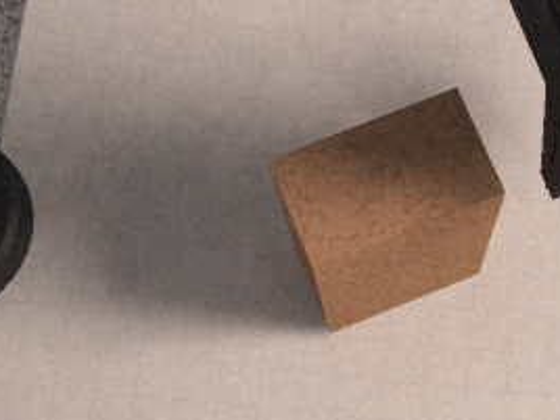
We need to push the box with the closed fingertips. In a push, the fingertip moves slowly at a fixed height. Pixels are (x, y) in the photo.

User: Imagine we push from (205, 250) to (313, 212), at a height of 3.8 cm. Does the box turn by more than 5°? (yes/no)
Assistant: yes
